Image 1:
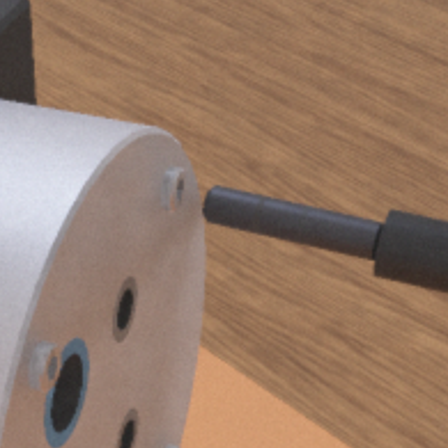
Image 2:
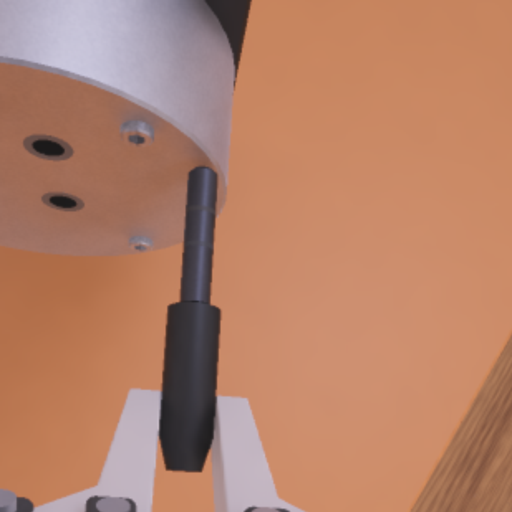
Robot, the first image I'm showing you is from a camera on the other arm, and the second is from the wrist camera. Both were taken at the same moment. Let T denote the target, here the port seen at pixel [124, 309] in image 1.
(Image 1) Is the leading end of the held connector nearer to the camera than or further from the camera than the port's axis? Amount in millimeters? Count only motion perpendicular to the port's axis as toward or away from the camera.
26.3 mm further
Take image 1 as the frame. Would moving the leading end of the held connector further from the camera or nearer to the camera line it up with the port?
nearer
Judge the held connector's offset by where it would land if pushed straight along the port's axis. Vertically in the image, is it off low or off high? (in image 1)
High
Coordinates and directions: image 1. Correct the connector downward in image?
Yes
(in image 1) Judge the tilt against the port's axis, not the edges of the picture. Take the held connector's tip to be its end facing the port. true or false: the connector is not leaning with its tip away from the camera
true
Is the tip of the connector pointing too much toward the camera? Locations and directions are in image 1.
Yes
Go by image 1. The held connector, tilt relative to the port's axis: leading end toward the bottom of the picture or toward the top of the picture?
up
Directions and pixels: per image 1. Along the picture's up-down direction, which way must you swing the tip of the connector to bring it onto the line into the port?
Downward
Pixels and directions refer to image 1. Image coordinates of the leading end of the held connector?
(206, 202)
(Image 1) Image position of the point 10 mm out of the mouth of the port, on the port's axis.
(186, 322)
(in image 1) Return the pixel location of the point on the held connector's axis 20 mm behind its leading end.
(323, 229)
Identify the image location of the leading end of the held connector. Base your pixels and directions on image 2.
(203, 170)
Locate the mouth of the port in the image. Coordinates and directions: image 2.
(48, 147)
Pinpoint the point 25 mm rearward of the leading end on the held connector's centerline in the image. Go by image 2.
(195, 285)
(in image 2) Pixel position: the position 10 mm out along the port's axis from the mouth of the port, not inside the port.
(43, 192)
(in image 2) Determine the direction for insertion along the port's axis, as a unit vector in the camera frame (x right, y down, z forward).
[0.06, -0.98, 0.18]
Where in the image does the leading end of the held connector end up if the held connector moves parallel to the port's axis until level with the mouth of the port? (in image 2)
(204, 162)
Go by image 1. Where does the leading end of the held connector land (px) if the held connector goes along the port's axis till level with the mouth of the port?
(196, 200)
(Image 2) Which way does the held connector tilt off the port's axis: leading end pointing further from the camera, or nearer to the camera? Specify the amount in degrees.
3° nearer
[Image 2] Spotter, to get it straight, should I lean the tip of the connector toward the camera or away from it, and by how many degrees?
Away from the camera, 3°
